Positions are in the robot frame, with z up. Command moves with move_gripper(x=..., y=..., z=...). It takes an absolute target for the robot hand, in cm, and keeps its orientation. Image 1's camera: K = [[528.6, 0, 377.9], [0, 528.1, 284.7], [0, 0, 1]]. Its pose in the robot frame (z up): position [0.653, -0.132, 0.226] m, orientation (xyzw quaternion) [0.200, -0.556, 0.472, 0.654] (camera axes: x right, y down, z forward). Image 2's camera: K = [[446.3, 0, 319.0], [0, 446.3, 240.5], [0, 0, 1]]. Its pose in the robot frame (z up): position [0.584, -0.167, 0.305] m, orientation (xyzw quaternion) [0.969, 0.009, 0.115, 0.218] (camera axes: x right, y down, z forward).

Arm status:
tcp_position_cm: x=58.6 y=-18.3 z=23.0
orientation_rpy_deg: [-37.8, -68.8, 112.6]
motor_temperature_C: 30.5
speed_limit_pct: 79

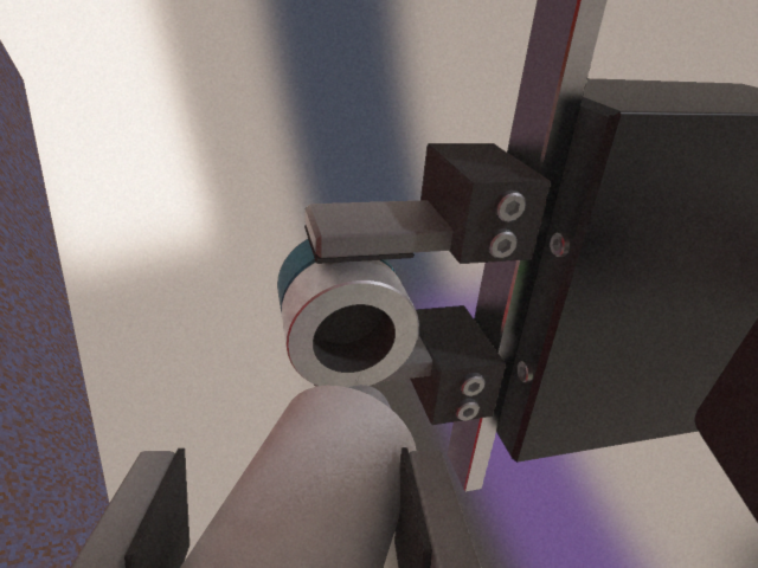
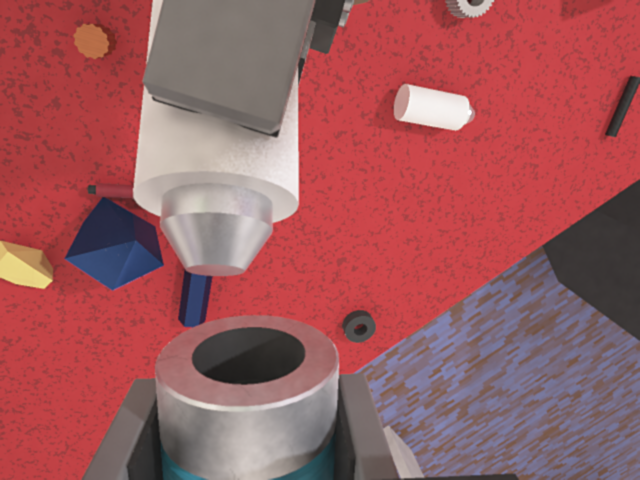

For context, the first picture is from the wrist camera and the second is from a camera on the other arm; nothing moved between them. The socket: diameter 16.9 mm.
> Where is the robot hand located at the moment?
x=58.6 y=-18.3 z=23.0
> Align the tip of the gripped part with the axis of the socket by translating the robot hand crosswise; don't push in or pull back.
move_gripper(x=59.1, y=-18.3, z=23.1)
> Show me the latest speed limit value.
79%
